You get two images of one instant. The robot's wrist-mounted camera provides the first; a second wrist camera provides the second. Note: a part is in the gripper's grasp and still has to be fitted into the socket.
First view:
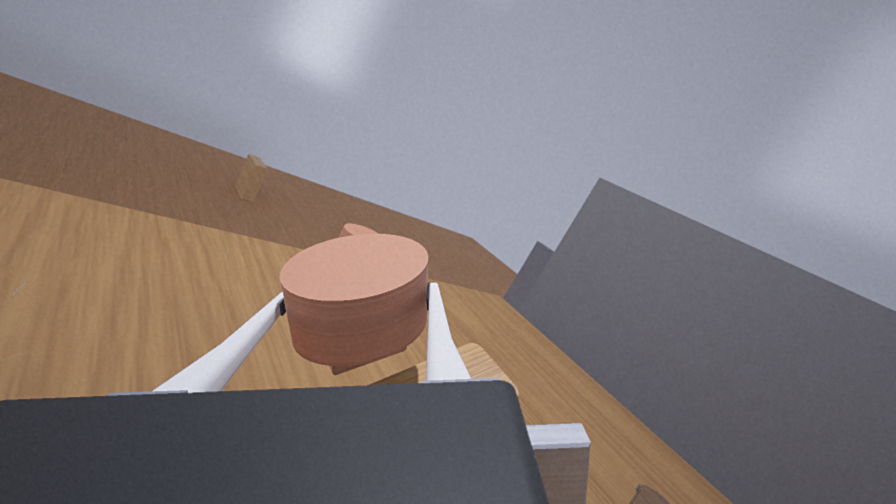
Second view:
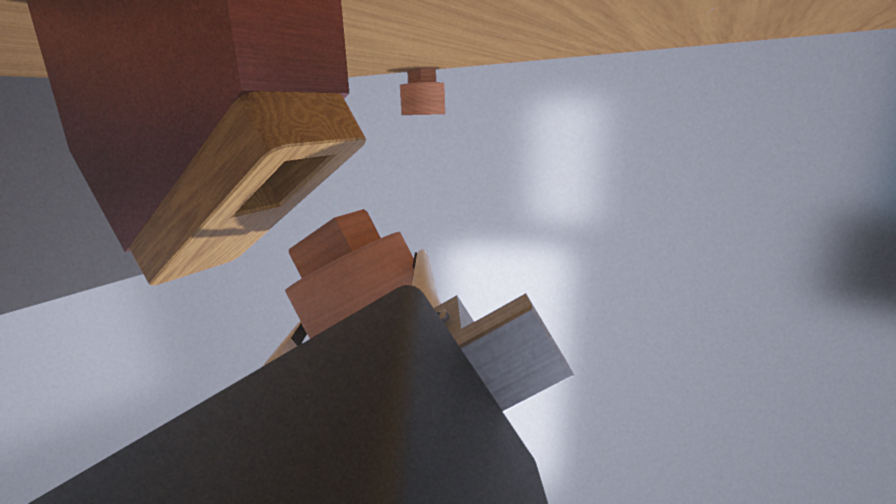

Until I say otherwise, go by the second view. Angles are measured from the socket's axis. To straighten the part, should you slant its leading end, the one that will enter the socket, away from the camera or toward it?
away
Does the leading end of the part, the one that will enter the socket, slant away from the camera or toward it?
toward
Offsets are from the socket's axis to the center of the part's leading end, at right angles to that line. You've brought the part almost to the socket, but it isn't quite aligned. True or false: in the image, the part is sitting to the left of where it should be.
False
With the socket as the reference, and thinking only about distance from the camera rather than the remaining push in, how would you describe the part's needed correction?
Closer to the camera
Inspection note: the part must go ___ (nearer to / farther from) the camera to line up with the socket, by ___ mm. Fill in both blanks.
Nearer to, 32.8 mm
